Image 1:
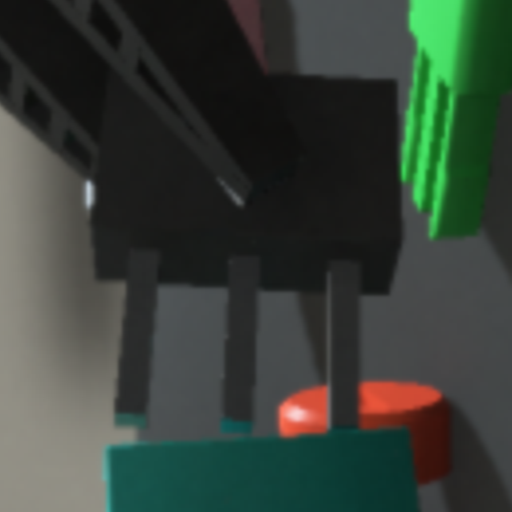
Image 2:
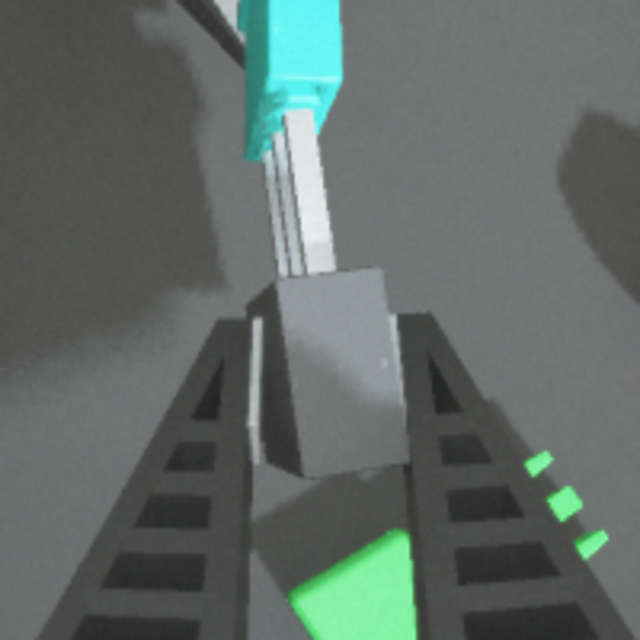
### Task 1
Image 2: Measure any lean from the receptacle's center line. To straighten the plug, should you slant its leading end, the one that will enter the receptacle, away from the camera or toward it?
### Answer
away
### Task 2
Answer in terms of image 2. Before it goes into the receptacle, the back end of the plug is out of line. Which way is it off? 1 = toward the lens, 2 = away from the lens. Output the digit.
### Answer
2
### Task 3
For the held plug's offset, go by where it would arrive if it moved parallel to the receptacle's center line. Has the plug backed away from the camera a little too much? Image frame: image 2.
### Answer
No
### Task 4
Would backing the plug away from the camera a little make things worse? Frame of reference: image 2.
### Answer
No
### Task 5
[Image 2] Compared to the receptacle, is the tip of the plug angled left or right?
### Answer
Left.
